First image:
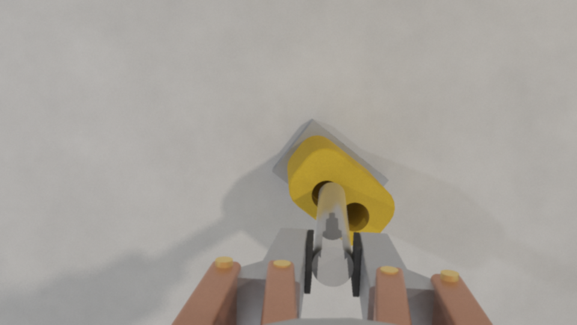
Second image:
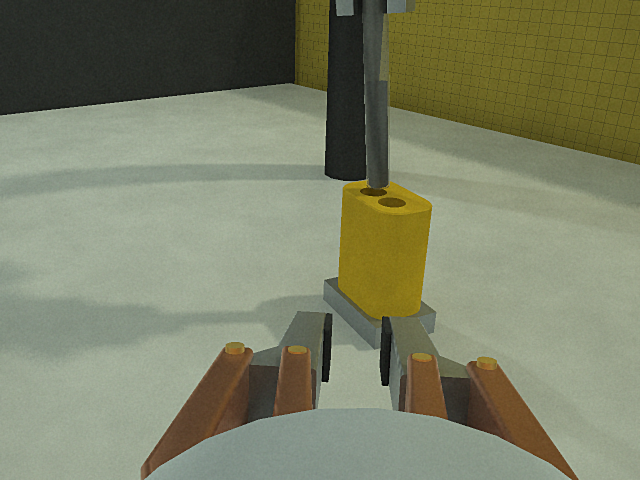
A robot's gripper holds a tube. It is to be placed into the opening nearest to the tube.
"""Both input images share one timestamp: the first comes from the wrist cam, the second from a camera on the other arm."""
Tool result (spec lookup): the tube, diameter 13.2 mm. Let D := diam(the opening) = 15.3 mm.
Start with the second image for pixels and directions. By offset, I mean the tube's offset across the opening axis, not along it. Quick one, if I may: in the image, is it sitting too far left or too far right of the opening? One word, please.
right

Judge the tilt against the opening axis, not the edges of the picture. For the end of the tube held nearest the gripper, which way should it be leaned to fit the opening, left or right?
right
